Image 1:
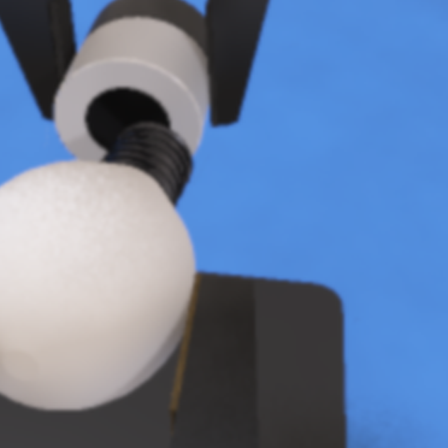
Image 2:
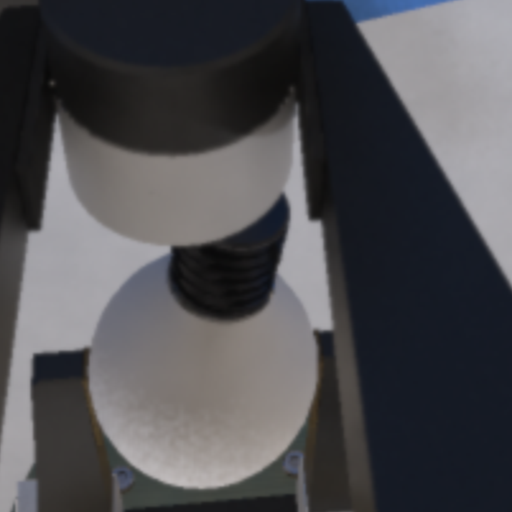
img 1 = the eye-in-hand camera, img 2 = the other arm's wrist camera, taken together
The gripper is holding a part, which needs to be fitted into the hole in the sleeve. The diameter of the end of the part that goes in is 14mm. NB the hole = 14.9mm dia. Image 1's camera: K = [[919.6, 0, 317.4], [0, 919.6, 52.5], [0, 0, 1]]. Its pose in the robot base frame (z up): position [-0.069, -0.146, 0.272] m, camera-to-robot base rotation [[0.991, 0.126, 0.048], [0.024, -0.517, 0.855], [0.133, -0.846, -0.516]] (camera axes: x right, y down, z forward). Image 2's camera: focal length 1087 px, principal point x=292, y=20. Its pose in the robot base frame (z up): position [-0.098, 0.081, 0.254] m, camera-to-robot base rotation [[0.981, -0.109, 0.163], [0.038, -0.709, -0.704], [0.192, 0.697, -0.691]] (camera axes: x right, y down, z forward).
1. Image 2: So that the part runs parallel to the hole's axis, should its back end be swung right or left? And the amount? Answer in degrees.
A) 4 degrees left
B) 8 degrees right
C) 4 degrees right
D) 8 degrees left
B
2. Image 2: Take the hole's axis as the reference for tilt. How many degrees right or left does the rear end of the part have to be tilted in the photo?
8° right.
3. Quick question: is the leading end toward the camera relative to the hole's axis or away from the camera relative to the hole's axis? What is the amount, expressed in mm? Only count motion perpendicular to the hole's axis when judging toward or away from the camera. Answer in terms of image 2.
0 mm
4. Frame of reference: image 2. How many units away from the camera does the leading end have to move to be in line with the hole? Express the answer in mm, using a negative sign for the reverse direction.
0
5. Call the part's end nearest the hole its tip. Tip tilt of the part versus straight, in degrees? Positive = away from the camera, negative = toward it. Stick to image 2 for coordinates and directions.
+6°
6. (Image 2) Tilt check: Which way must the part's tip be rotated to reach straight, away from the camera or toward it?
The tip must be rotated 6° toward the camera.
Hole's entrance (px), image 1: x=127, y=123
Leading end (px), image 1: x=154, y=158
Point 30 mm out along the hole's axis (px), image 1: x=86, y=240
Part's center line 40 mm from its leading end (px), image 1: x=50, y=320
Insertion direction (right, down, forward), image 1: [0.02, -0.49, 0.87]
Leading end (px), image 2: x=236, y=203
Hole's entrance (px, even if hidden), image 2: x=180, y=154
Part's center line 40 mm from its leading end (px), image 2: x=197, y=396
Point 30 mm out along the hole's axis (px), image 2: x=189, y=299
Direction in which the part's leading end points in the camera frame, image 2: [0.17, -0.79, -0.59]
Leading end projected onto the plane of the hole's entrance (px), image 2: x=235, y=151
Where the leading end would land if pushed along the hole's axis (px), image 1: x=164, y=125
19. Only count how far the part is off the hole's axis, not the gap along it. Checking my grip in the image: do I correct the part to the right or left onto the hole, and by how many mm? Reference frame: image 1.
Left, 6 mm
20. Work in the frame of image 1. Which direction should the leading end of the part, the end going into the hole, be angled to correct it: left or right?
left
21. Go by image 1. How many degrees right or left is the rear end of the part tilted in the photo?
10° left.
